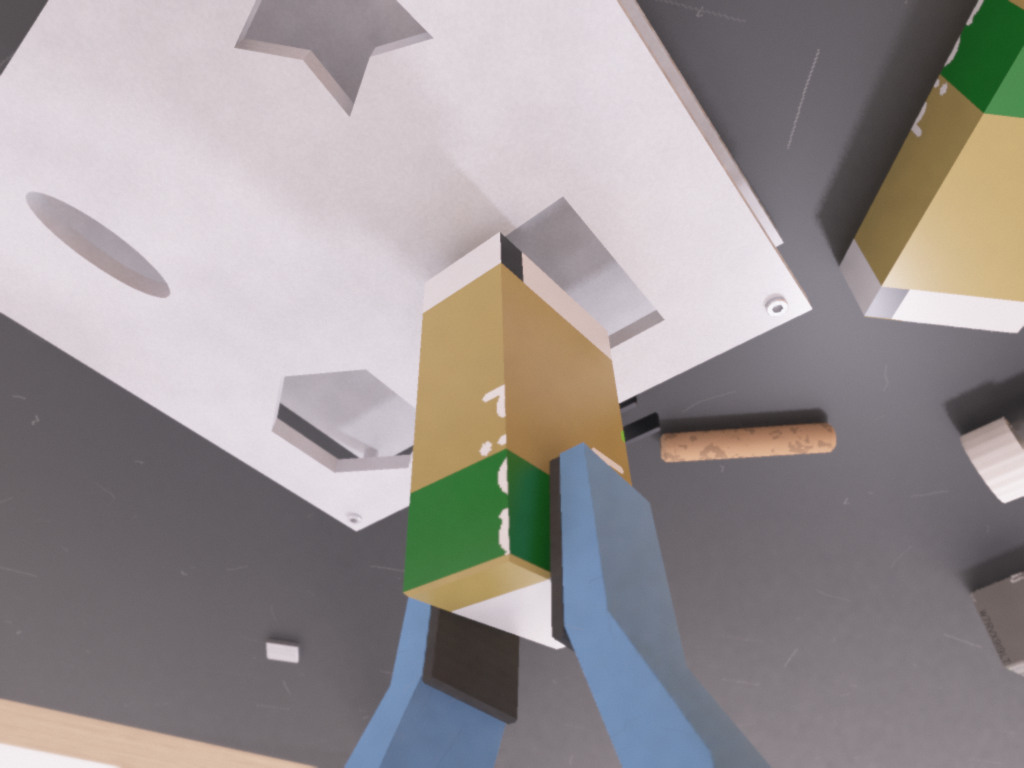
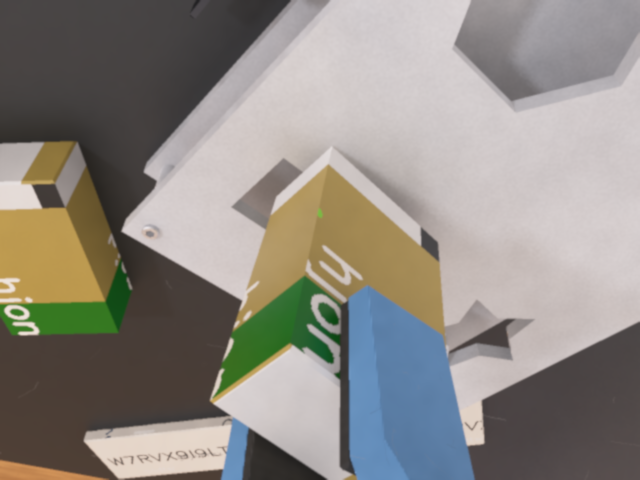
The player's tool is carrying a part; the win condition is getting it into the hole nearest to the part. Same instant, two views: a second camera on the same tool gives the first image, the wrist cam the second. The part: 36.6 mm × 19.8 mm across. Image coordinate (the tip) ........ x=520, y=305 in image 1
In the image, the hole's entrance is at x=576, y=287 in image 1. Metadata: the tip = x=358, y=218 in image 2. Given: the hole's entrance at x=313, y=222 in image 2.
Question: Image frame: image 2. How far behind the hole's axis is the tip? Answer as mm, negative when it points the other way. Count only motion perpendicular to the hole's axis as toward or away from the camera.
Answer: -4.2
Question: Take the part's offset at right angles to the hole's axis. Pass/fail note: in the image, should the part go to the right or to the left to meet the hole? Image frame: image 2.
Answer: To the left
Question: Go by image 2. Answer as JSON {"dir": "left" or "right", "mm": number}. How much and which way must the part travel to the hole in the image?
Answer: {"dir": "left", "mm": 11.3}
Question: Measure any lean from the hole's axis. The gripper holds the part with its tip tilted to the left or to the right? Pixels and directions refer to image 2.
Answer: The tip is tilted to the right.
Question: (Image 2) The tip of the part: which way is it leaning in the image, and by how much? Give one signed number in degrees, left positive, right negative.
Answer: -6°
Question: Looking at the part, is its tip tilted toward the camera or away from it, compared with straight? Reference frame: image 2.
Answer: away
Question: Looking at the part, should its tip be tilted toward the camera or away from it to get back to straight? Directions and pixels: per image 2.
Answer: toward
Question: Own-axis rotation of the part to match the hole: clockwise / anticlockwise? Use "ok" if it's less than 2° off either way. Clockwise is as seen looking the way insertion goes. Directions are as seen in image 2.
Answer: ok
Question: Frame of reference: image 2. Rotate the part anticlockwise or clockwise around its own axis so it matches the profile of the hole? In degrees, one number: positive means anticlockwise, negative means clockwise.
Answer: 0
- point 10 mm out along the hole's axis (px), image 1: x=577, y=316
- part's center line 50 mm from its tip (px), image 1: x=531, y=523
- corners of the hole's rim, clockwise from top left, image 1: x=481, y=252, x=563, y=196, x=664, y=319, x=587, y=361
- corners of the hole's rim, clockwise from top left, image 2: x=230, y=207, x=283, y=157, x=392, y=237, x=338, y=277
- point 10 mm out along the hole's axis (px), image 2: x=312, y=249
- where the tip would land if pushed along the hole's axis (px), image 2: x=357, y=209
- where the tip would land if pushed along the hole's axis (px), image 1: x=521, y=296
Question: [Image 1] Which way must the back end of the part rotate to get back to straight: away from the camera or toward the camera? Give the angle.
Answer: Toward the camera, 8°
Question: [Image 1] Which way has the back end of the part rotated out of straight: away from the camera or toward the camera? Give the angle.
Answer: Away from the camera, 8°
